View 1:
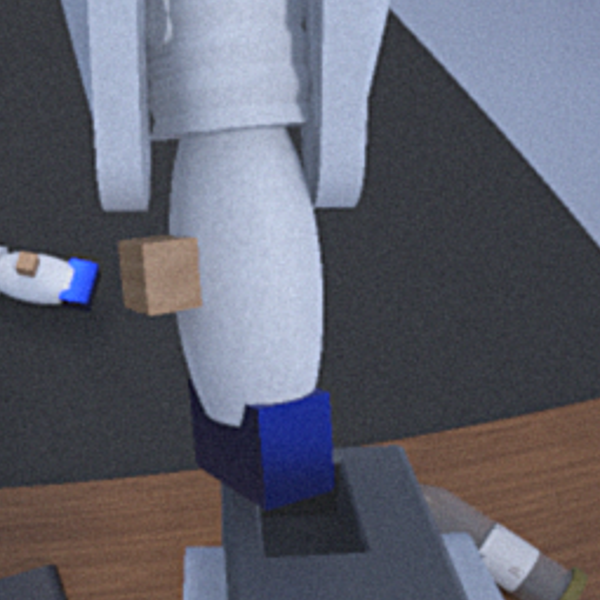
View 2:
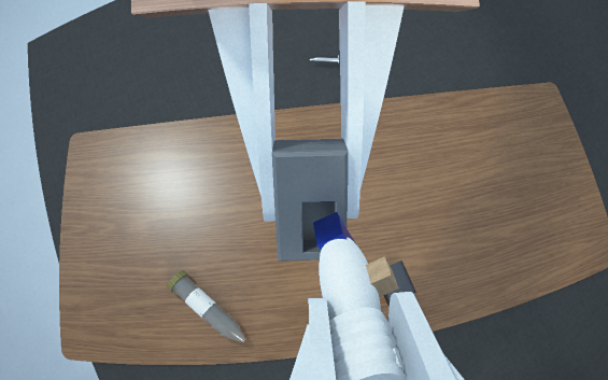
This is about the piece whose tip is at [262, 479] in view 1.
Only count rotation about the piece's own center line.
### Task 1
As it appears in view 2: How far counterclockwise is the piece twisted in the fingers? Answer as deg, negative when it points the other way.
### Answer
25.2
